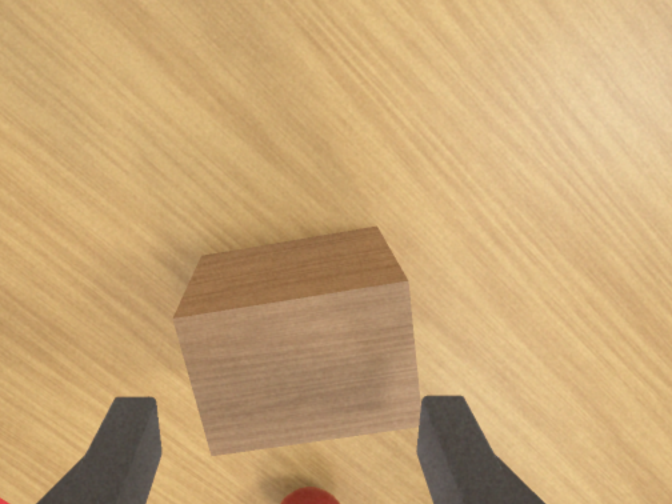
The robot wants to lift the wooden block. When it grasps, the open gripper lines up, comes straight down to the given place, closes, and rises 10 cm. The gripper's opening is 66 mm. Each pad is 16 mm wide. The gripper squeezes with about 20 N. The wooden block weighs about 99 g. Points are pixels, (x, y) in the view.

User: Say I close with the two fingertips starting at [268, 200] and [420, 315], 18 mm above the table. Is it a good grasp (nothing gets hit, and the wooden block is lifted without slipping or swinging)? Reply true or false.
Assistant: false
